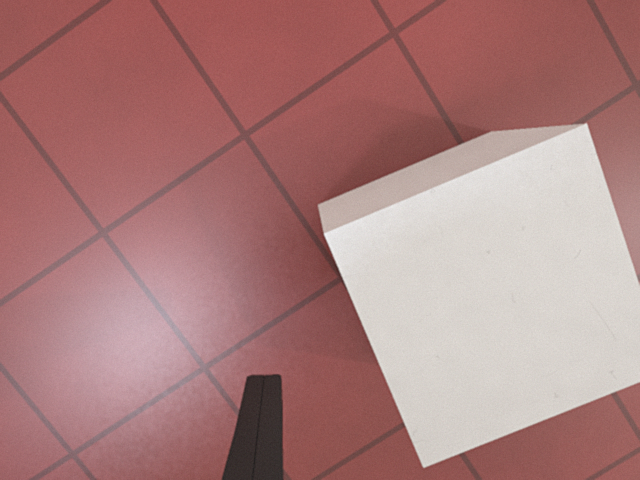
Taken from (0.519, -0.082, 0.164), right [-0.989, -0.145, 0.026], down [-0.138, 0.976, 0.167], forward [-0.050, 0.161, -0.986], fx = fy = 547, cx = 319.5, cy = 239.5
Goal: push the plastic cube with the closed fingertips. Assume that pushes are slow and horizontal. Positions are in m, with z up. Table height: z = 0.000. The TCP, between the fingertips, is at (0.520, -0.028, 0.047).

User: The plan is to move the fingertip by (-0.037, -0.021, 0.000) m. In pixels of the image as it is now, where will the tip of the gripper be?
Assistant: (442, 316)

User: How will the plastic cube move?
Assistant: It slides along with almost no turn.

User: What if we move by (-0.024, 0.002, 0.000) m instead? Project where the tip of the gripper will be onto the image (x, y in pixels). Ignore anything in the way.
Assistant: (370, 407)

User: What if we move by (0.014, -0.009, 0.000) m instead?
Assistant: (206, 340)
